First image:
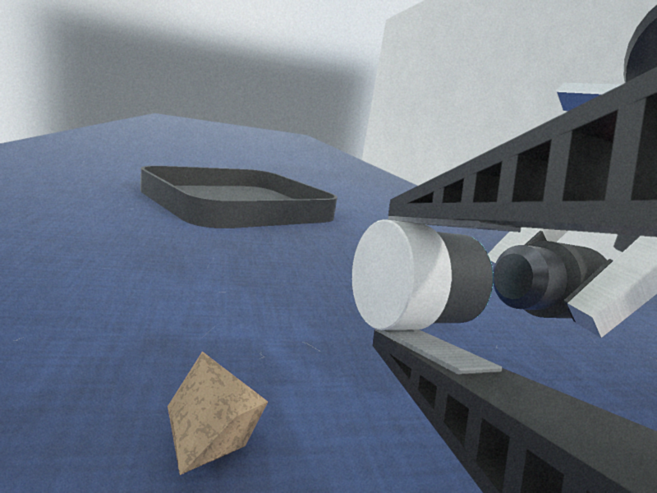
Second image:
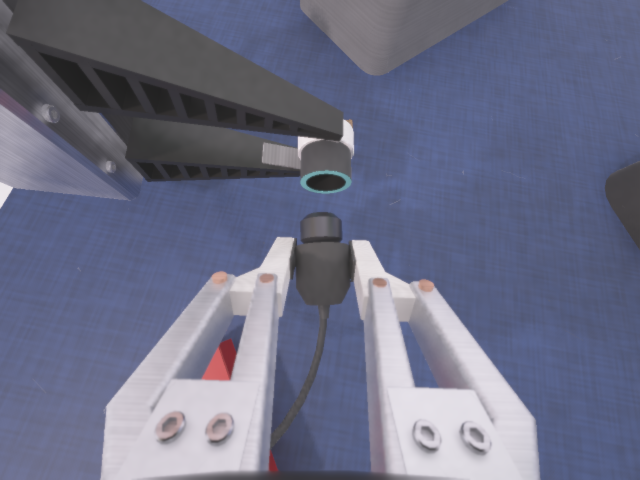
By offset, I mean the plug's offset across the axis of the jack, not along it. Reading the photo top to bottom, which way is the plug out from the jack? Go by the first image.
Toward the top
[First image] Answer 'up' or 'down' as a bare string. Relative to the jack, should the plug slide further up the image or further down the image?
down
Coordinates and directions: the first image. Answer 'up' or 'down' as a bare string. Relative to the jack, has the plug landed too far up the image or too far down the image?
up
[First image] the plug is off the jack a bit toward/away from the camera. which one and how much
toward, 3.3 mm
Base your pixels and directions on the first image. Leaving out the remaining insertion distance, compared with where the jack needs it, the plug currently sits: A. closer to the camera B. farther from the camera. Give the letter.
A
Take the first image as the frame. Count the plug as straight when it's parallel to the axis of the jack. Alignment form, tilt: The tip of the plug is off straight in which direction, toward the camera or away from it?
The tip is off straight by 3° toward the camera.
